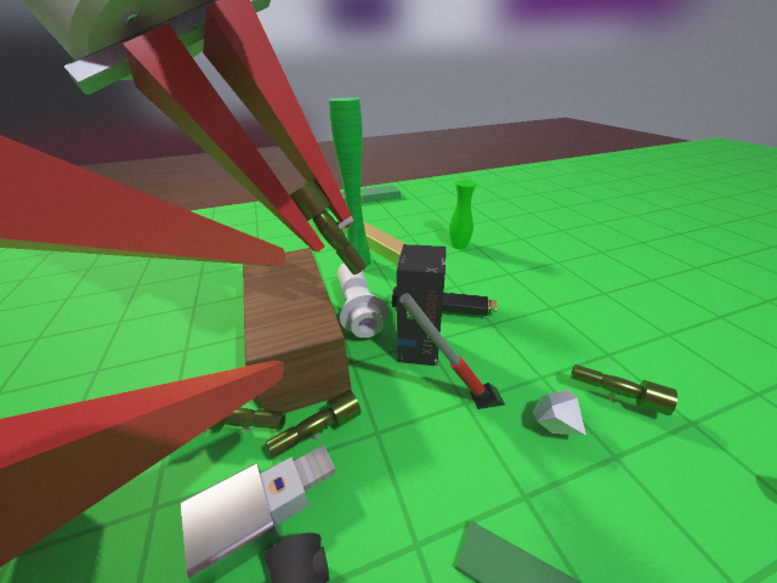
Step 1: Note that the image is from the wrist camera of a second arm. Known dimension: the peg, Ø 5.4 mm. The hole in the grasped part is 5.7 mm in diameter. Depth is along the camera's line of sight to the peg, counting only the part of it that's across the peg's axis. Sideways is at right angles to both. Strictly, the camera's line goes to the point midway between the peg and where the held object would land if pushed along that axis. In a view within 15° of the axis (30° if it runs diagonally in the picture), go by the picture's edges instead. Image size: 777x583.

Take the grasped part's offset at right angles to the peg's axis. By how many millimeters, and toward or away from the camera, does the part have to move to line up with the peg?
35.9 mm toward the camera.
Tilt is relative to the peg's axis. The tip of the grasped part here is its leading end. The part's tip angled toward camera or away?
toward
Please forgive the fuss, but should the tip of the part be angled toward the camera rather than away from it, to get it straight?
No
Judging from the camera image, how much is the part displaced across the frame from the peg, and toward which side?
8.2 mm toward the left
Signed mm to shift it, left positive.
-8.2 mm
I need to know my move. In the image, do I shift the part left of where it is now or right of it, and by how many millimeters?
Right of it, 8.2 mm
